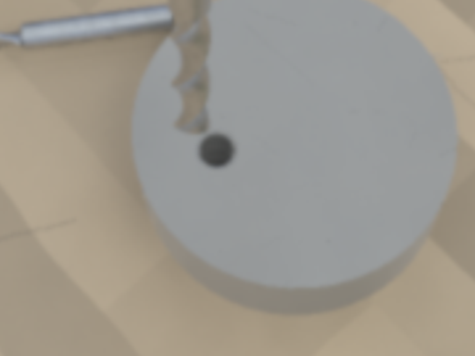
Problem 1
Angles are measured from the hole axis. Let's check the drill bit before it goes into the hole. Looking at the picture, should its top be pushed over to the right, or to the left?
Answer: Left

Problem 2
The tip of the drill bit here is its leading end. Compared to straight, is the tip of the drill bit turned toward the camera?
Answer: Yes

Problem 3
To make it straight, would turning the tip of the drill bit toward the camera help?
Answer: No

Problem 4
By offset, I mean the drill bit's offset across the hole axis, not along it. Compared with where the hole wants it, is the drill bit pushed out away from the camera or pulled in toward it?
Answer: Pulled in

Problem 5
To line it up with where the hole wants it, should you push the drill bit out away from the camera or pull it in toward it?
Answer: Push out

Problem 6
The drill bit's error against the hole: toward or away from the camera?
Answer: Toward

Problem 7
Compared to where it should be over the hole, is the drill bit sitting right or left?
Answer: left

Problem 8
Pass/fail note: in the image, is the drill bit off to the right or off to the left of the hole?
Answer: Off to the left
